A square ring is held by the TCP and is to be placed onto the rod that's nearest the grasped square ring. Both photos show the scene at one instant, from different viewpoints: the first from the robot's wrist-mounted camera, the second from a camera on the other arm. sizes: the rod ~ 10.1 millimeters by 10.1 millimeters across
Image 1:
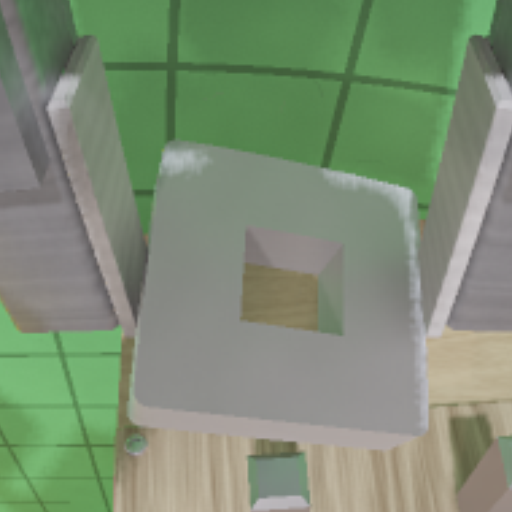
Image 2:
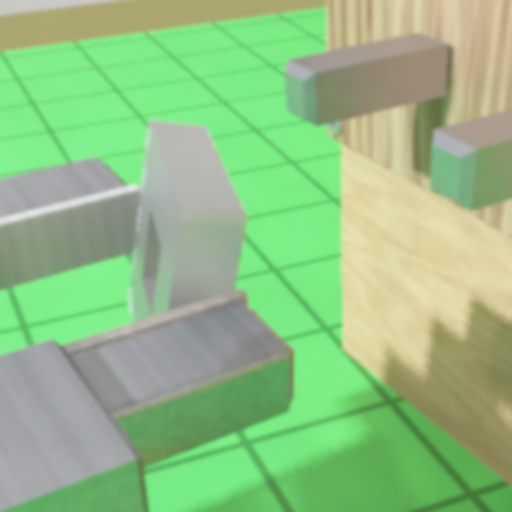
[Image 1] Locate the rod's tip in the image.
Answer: (278, 477)
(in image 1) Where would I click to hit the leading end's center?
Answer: (272, 309)
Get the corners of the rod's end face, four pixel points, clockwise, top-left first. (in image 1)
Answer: (256, 459), (297, 456), (300, 495), (258, 498)
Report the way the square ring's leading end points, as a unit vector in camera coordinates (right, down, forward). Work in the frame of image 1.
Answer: [-0.29, 0.24, 0.93]
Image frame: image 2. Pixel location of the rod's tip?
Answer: (444, 172)
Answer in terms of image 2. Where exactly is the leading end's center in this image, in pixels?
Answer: (208, 266)
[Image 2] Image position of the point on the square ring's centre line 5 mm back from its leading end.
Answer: (172, 264)
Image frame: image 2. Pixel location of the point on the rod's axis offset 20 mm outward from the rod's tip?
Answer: (336, 203)
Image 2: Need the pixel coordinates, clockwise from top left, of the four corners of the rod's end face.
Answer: (432, 144), (460, 158), (457, 201), (430, 186)
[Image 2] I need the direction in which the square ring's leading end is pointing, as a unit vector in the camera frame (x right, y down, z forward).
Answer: [0.94, 0.01, 0.33]
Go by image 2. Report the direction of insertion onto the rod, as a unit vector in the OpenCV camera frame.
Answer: [0.85, -0.33, 0.42]
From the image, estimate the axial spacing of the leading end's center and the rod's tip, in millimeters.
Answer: 41.3 mm
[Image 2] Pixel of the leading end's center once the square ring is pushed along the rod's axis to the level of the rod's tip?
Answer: (443, 195)
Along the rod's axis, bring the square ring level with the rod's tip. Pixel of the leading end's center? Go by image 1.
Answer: (276, 456)
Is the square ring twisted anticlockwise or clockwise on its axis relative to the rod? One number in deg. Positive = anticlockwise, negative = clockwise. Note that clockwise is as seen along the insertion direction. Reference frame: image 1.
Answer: -4
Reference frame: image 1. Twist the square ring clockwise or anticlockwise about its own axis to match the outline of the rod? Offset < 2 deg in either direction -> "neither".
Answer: anticlockwise
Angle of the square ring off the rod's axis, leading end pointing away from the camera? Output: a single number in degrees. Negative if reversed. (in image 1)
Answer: 13
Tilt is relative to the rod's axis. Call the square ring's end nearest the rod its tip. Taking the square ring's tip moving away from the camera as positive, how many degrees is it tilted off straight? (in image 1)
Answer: 13°
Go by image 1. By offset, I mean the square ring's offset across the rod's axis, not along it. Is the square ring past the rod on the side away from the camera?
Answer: Yes
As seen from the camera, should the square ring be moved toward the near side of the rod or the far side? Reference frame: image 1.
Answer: near
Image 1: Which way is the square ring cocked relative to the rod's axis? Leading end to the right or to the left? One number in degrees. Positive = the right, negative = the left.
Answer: -17
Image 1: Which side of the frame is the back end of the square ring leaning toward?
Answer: Right
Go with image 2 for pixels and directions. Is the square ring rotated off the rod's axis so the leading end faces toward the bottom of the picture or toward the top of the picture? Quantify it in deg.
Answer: down, 19 deg
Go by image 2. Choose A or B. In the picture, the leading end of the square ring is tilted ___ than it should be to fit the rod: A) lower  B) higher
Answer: A
